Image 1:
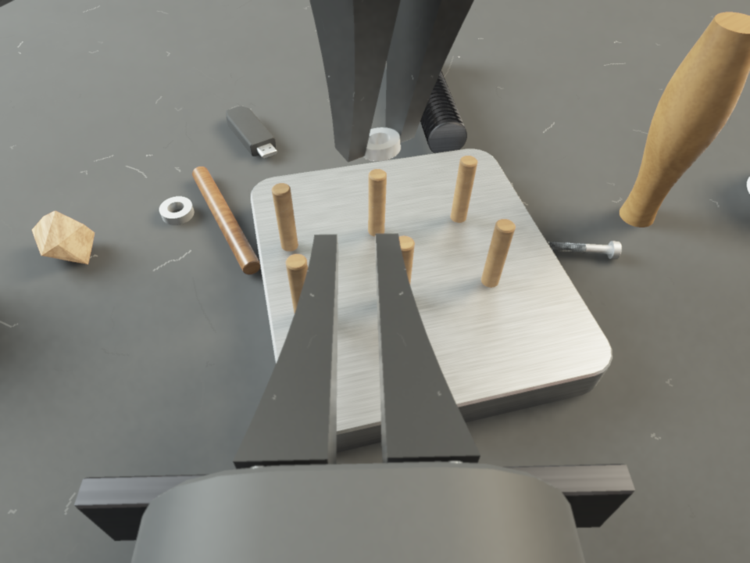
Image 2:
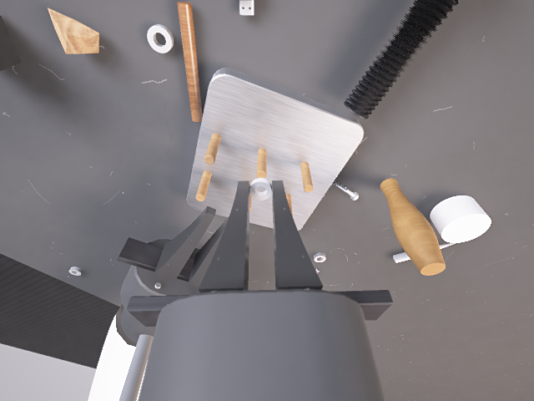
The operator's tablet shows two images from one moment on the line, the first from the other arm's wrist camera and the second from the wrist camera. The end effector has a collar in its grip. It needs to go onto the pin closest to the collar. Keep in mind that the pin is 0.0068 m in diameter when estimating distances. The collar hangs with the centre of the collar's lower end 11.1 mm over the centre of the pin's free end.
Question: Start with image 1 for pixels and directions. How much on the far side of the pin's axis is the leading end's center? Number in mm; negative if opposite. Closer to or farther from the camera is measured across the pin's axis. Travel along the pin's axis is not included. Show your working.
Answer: Image 1: leading end at (380, 150), pin at (377, 173)
Image 2: leading end at (261, 187), pin at (261, 175)
Let g be the gap along the axis, d the offset away from image 1's camera, and s the offset to the right in image 1
s ≈ 0.6 mm
In image 1 it looks 8.1 mm out along the axis: 0.77 g + 0.63 d = 8.1
In image 2 it looks 7.6 mm out along the axis: 0.61 g - 0.67 d + 0.43 s = 7.6
Solving: g = 11.2 mm, d = -0.8 mm
Answer: -0.8

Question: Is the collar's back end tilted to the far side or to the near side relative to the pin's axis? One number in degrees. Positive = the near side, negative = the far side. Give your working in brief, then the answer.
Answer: If it were straight, the collar would be seen about 53° from end-on
It's seen about 58° from end-on
Its back end leans 58 - 53 = 5° to the far side, so its leading end points to the near side
Answer: -5
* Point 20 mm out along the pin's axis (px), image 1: (378, 126)
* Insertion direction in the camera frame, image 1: [-0.02, 0.64, 0.77]
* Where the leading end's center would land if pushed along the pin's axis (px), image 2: (261, 176)
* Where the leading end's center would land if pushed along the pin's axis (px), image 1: (379, 175)

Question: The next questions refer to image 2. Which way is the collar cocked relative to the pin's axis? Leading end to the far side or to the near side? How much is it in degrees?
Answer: 7° to the far side

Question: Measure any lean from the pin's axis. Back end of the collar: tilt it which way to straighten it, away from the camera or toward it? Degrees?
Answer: Away from the camera, 7°
